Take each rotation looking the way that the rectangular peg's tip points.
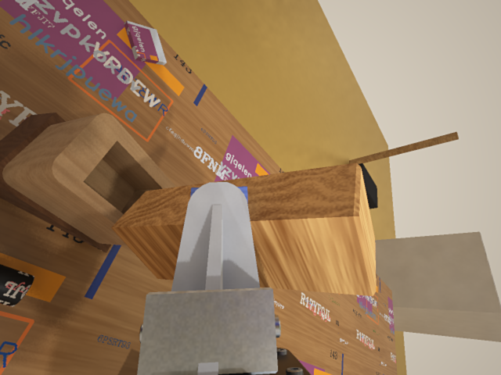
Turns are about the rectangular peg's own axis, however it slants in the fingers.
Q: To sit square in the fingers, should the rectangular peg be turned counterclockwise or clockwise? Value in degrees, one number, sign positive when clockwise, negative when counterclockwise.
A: -27.9
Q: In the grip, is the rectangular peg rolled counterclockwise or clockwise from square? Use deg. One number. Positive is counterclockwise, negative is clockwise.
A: -27.9
